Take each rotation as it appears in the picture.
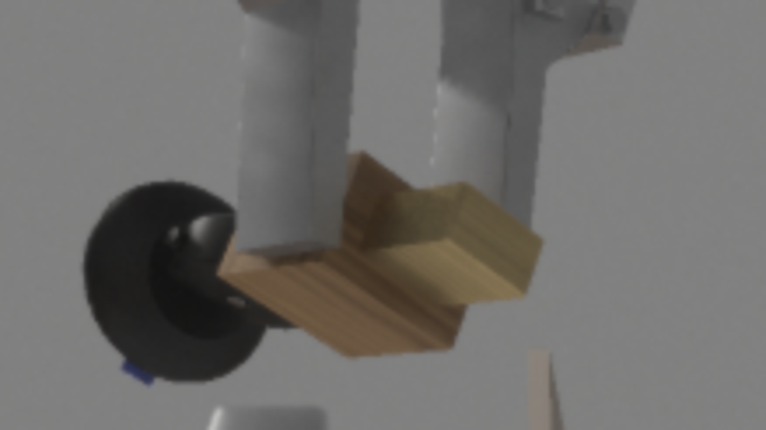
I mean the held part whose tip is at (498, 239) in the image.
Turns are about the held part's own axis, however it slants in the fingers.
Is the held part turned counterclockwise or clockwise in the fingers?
Clockwise
